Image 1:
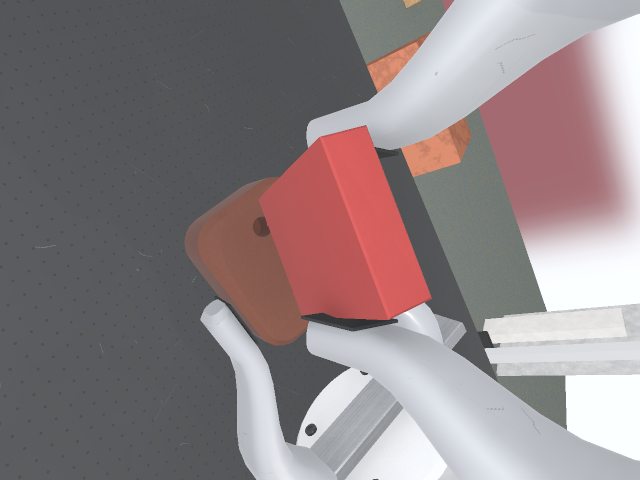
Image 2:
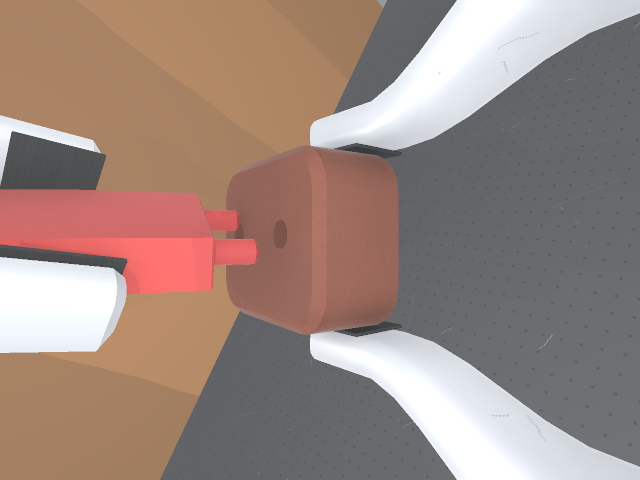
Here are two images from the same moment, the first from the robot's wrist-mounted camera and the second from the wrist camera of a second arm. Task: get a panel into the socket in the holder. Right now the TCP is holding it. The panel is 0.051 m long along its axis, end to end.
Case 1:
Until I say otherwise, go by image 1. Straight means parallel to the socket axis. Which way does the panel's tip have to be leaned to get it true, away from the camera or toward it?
Toward
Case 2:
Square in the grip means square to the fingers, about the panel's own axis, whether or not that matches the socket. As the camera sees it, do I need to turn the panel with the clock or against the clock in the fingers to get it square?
with
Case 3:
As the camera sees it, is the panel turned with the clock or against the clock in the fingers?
against
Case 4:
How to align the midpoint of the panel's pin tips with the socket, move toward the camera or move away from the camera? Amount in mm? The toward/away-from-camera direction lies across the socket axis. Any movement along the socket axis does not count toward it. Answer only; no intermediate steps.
0 mm
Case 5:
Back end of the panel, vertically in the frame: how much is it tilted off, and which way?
8°, up
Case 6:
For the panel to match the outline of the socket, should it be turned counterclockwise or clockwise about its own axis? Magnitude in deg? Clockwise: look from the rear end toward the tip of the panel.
Counterclockwise, 19°
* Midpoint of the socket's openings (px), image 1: (282, 255)
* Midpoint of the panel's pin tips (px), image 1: (286, 255)
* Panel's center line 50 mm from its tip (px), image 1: (376, 220)
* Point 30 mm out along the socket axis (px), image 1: (339, 261)
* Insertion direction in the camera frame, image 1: [-0.49, -0.01, 0.87]
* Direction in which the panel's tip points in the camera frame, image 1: [-0.37, 0.15, 0.92]
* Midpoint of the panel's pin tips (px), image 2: (246, 234)
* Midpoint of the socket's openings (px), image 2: (257, 234)
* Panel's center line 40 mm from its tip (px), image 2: (10, 234)
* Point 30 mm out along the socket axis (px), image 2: (92, 233)
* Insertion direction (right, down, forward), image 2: [0.84, 0.00, 0.55]
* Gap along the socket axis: 2 mm
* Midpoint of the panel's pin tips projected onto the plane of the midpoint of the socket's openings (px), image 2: (257, 234)
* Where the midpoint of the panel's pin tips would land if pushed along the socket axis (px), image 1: (282, 255)
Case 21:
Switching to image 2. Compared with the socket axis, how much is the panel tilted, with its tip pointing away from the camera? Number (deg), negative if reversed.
-12
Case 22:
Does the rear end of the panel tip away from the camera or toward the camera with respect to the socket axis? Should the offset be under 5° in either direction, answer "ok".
Away
